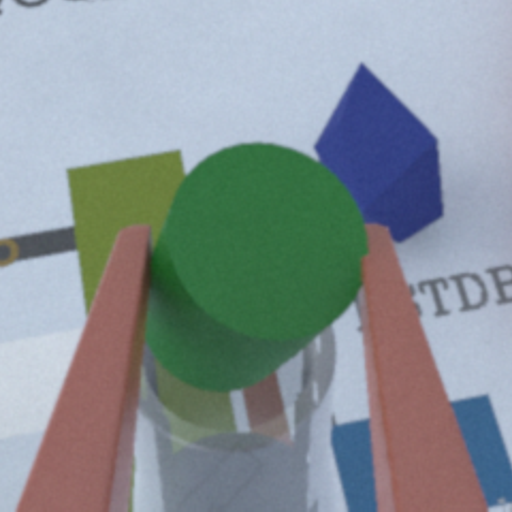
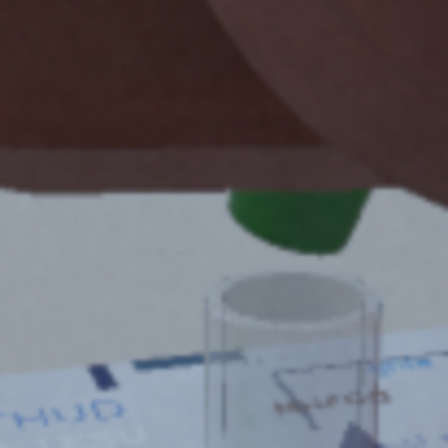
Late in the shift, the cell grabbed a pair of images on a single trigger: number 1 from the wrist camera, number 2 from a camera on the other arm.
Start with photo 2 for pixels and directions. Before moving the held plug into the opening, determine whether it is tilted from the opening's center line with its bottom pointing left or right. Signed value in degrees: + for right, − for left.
-16
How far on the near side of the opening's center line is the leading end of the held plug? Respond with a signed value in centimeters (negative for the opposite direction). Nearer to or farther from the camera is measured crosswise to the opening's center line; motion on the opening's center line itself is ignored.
+0.22
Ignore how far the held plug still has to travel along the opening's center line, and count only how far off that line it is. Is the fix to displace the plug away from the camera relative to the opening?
Yes
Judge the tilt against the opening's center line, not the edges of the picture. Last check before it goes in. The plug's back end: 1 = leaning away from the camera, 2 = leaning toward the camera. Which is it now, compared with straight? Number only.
2
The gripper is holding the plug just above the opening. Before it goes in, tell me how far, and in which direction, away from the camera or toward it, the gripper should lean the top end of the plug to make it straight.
8 degrees, away from the camera
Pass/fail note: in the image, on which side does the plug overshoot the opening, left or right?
Left
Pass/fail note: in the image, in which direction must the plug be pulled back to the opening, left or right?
Right
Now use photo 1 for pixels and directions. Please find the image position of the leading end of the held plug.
[217, 312]
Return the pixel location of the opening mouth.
[229, 348]
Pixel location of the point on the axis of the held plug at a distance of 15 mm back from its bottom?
[248, 267]
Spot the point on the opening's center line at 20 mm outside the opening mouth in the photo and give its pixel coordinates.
[225, 265]
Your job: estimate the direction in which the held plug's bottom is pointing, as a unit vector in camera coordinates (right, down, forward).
[-0.27, 0.55, 0.79]
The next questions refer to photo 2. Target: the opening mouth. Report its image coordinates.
[293, 296]
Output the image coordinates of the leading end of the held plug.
[288, 222]
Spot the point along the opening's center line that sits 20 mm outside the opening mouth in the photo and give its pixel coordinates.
[295, 170]
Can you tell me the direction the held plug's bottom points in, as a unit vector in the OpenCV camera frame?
[-0.31, 0.80, 0.51]
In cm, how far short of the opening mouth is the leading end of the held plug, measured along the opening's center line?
1.27 cm
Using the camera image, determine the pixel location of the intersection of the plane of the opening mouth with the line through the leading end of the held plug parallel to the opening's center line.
[287, 301]
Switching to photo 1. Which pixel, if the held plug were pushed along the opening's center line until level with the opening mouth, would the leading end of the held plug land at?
[219, 363]
